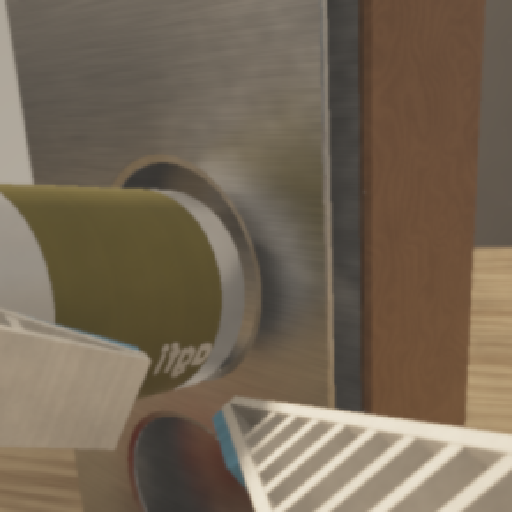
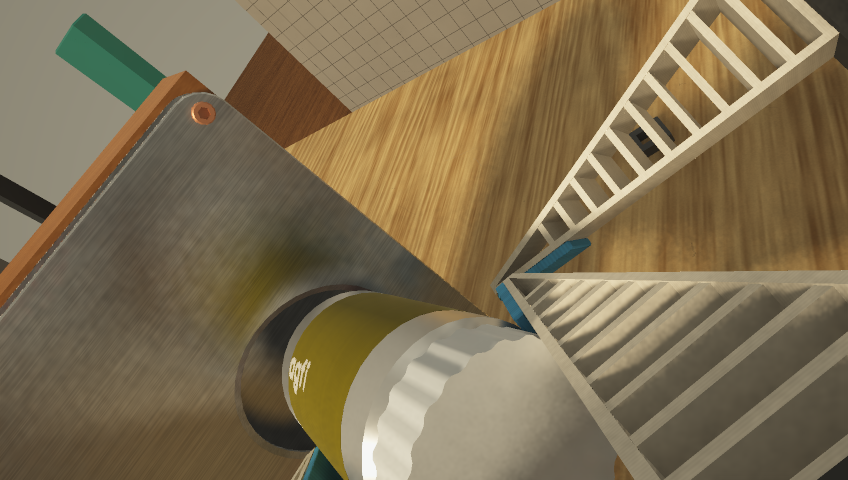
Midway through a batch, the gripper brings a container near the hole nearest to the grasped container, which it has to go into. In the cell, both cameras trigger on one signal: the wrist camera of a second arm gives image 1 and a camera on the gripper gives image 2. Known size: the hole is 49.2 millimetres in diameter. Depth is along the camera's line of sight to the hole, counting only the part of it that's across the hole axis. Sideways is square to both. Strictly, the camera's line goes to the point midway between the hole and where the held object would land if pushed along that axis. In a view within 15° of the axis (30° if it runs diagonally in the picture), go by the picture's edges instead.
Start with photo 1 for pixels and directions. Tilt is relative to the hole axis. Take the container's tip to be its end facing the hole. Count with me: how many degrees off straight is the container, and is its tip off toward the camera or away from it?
11 degrees, away from the camera.
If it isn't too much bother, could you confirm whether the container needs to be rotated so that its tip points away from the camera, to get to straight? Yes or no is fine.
No
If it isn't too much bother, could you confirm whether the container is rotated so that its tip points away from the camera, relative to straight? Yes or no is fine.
Yes
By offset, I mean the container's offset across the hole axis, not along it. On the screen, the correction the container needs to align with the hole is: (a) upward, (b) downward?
(a) upward
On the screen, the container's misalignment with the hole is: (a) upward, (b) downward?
(b) downward
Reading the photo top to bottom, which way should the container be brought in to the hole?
Toward the top
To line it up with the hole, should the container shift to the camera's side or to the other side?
the other side
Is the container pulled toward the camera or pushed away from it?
pulled
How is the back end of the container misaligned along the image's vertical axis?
Tilted up
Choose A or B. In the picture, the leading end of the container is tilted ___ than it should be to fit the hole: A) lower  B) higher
A
